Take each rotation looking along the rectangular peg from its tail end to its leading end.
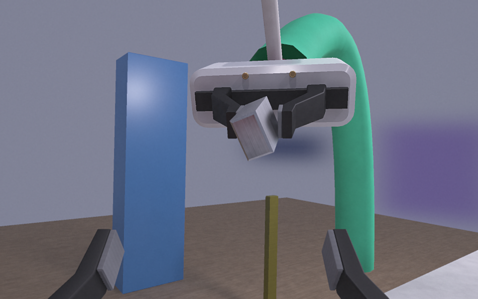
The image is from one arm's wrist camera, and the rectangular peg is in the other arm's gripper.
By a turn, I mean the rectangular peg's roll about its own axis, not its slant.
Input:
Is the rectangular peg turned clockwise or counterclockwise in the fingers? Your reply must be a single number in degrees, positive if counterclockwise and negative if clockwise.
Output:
-22
